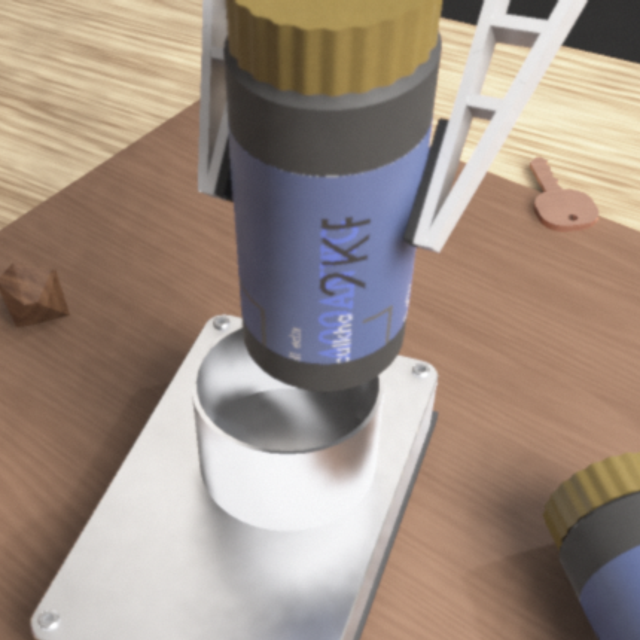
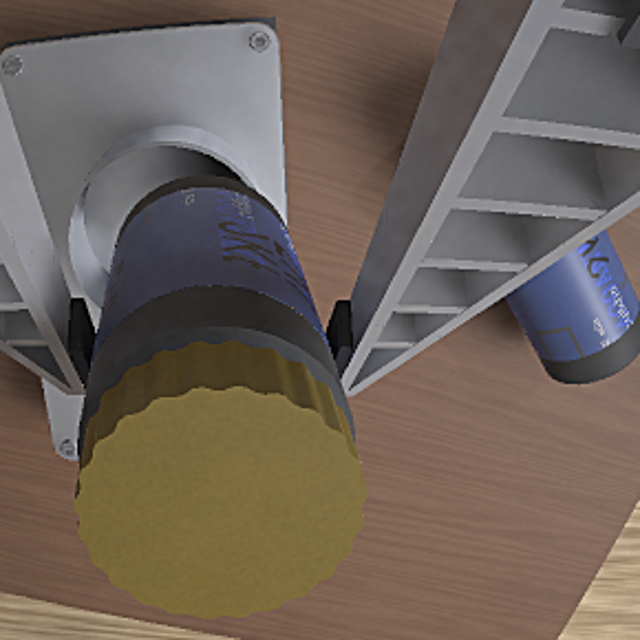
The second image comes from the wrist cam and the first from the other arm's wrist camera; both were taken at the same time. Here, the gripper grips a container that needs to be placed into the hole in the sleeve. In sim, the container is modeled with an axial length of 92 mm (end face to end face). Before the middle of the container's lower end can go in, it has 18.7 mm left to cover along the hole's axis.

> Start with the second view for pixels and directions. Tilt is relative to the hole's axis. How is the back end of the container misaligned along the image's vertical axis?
Tilted down

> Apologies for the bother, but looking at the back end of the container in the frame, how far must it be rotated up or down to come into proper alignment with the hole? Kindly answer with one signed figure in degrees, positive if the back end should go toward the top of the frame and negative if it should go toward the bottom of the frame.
+4°

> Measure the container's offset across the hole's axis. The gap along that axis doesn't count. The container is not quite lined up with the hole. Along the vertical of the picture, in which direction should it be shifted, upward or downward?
Downward

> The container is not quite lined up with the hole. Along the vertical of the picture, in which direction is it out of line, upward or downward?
Upward

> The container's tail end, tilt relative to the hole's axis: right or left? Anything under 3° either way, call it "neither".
neither

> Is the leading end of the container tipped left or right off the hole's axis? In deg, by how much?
1° left
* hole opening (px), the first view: (287, 380)
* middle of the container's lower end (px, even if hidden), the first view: (322, 334)
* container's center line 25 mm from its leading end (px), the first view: (324, 259)
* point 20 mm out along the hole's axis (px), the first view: (287, 324)
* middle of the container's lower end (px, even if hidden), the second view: (203, 257)
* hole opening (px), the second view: (166, 243)
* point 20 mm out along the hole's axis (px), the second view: (163, 266)
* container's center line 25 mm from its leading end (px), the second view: (206, 302)
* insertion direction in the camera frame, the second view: [-0.04, -0.50, 0.87]
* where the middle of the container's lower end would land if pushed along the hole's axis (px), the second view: (203, 236)
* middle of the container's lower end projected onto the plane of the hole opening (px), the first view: (320, 386)

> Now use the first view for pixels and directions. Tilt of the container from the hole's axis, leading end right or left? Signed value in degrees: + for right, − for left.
1

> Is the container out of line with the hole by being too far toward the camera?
Yes
